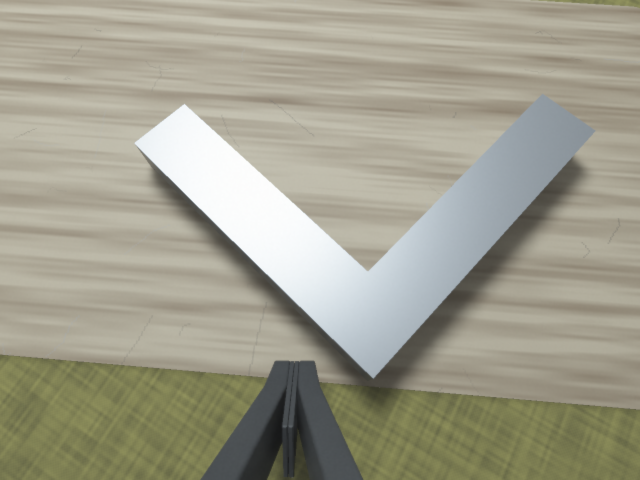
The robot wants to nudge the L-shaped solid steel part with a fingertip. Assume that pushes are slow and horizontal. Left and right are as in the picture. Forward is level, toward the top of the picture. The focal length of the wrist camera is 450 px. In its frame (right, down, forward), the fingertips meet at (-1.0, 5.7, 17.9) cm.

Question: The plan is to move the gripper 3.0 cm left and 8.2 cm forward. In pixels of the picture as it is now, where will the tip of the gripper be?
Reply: (232, 195)

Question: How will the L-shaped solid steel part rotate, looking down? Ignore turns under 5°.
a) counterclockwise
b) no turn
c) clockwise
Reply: c

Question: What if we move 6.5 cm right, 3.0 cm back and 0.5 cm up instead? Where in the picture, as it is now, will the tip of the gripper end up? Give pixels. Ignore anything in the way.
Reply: (470, 466)

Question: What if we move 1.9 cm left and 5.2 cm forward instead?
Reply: (253, 256)

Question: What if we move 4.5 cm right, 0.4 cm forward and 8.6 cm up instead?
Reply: (478, 346)
